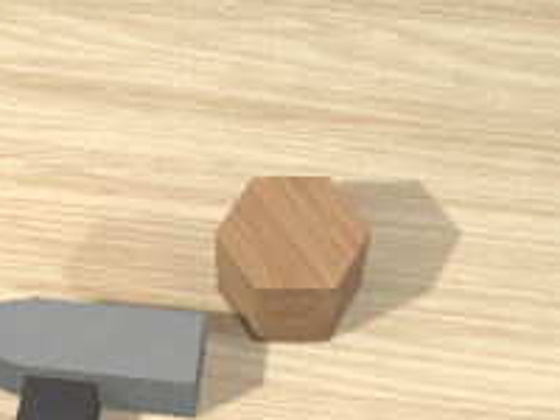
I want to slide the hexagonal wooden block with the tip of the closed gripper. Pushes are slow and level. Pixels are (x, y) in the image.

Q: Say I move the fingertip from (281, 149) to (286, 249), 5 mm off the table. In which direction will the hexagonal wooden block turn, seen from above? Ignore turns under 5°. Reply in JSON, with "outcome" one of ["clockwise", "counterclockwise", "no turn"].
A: {"outcome": "no turn"}

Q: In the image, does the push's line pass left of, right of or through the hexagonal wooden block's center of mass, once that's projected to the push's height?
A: Through it

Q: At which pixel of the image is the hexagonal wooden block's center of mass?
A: (291, 260)
